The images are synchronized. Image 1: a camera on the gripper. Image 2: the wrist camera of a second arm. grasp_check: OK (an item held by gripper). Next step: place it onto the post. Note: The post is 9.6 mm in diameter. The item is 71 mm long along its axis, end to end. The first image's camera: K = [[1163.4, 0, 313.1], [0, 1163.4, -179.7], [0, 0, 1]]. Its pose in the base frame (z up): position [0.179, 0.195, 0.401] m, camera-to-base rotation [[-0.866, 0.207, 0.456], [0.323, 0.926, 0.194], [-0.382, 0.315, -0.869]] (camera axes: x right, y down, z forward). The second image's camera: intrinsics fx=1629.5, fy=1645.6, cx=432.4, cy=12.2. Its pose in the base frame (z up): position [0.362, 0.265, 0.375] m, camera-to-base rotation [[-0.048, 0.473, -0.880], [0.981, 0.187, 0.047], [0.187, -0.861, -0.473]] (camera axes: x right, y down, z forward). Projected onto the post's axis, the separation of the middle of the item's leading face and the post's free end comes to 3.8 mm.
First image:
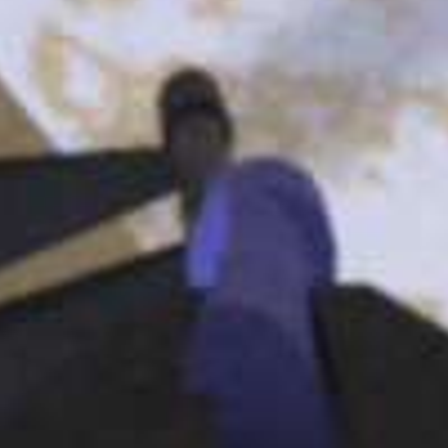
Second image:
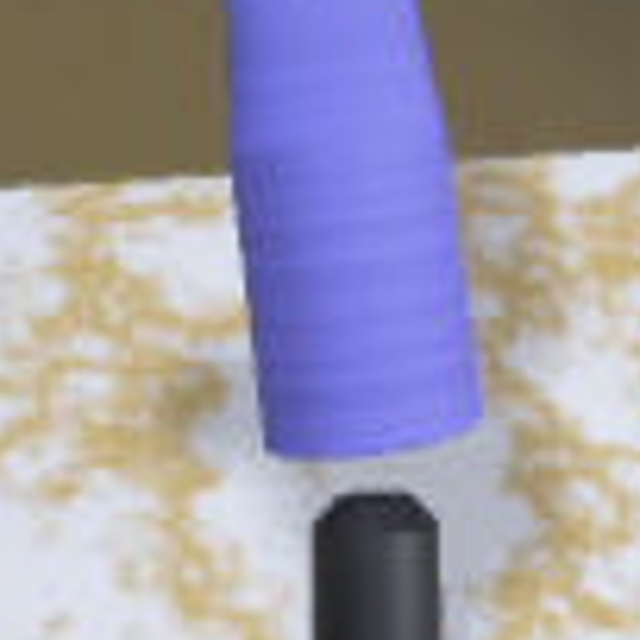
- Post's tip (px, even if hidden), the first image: (218, 231)
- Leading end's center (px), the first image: (264, 222)
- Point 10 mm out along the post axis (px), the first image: (223, 254)
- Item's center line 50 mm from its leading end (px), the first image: (262, 332)
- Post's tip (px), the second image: (374, 496)
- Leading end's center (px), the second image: (374, 434)
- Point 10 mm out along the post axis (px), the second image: (372, 357)
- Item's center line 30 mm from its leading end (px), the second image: (324, 49)
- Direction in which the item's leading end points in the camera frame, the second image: [0.13, 0.99, -0.06]
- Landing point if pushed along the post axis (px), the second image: (375, 483)
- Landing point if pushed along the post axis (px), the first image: (262, 214)
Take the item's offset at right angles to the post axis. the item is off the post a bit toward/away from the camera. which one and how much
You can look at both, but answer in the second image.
away, 6.3 mm
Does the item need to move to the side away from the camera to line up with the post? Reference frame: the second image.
No
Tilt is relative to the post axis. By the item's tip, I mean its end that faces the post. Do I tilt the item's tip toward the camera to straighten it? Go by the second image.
Yes.
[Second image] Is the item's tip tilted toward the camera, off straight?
No.
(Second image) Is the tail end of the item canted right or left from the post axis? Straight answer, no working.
Left
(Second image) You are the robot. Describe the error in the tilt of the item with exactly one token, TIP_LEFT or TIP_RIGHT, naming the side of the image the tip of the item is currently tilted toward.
TIP_RIGHT
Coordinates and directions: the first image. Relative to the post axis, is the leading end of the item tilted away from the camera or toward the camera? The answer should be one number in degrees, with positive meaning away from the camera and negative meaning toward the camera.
6
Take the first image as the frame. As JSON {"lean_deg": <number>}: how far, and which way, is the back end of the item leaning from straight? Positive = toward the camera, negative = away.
{"lean_deg": 6}
